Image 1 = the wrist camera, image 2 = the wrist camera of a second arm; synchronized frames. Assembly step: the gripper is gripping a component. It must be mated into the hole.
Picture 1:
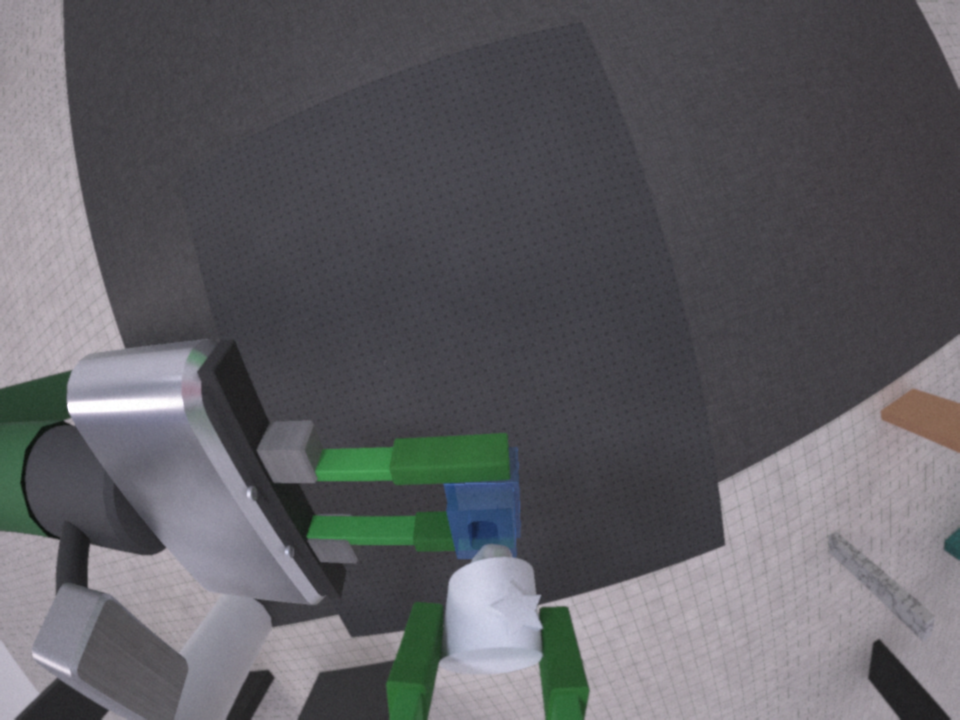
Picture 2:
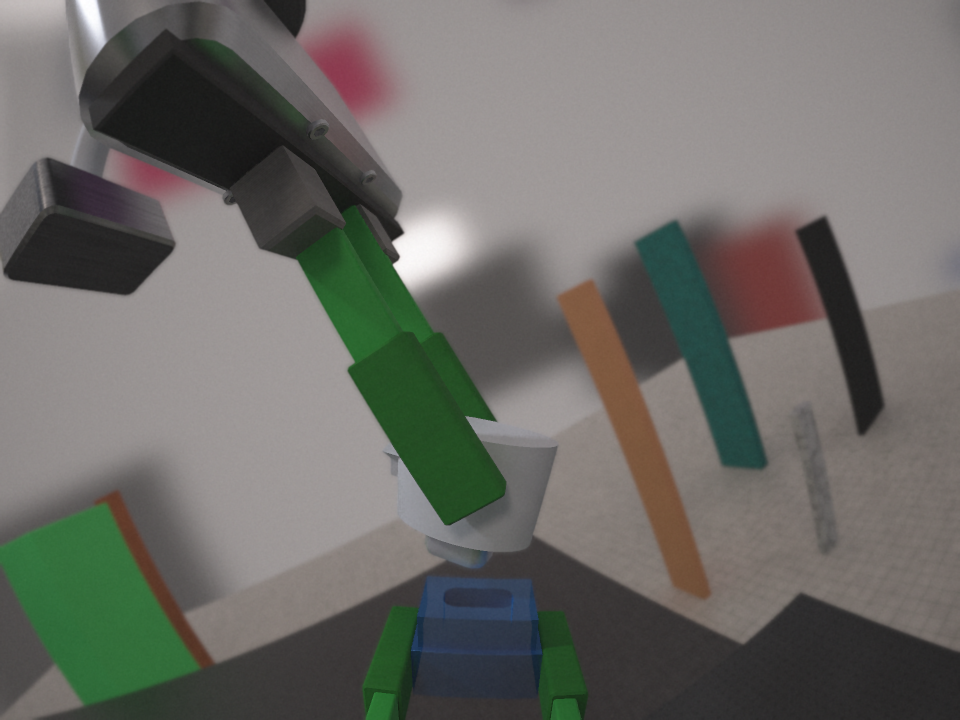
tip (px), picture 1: (490, 555)
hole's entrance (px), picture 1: (483, 536)
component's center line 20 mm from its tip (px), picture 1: (489, 620)
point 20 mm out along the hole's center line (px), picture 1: (481, 593)
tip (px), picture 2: (457, 555)
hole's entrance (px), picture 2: (478, 597)
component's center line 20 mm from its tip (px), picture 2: (468, 477)
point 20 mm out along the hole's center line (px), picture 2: (480, 523)
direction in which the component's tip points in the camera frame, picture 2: [-0.14, 0.99, 0.05]
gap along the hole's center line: 0.0101 m
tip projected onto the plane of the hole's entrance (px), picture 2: (456, 591)
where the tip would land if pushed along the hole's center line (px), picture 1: (491, 526)
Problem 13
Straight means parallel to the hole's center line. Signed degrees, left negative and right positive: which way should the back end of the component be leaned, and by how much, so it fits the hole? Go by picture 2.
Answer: -7°
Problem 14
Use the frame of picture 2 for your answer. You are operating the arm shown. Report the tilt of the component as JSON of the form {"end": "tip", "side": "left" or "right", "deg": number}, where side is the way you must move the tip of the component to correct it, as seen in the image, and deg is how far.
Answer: {"end": "tip", "side": "right", "deg": 7}
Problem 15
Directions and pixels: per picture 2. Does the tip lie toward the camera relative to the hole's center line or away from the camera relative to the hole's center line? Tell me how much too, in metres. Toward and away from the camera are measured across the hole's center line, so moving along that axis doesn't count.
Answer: away, 0.0028 m
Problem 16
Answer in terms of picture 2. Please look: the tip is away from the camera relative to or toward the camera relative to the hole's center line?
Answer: away
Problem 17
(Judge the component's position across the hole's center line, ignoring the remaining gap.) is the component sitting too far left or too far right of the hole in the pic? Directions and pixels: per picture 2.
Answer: too far left
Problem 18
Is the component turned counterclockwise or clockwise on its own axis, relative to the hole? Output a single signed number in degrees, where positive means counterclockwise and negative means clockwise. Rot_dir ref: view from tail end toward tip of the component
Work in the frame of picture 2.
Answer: -24
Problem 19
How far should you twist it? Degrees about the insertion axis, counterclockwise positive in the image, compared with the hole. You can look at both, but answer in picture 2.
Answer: +24
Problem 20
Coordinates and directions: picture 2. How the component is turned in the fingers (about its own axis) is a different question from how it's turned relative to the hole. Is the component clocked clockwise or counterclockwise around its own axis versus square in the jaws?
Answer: clockwise
